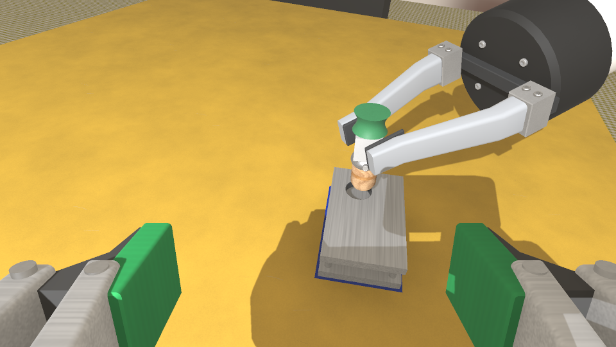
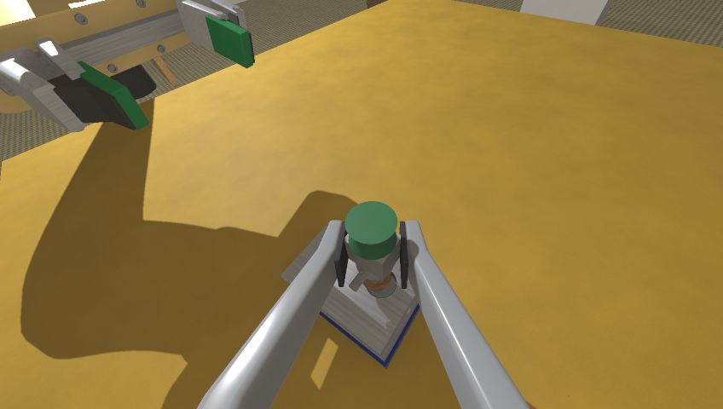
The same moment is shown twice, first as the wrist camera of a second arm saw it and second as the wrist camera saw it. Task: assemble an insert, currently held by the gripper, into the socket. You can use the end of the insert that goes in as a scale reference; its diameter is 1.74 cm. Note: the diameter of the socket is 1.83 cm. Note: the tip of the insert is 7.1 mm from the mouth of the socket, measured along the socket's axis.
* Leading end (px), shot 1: x=362, y=184
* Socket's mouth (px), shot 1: x=358, y=189
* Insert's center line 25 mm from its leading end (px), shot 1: x=366, y=155
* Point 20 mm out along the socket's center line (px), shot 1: x=362, y=169
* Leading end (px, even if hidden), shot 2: x=376, y=278
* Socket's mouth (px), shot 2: x=381, y=282
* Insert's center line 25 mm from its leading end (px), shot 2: x=374, y=258
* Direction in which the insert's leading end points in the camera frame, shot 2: [0.08, 0.64, 0.76]
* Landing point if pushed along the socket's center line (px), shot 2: x=377, y=283
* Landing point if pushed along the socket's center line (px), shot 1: x=361, y=191

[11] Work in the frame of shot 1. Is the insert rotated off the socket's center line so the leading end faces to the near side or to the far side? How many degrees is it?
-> 4° to the near side

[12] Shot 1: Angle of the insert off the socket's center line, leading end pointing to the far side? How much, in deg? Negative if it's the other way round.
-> -4

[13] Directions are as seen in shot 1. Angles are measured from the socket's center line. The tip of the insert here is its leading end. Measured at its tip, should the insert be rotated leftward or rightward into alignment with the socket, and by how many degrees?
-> Leftward, 3°

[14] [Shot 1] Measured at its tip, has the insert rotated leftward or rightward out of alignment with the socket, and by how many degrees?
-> Rightward, 3°
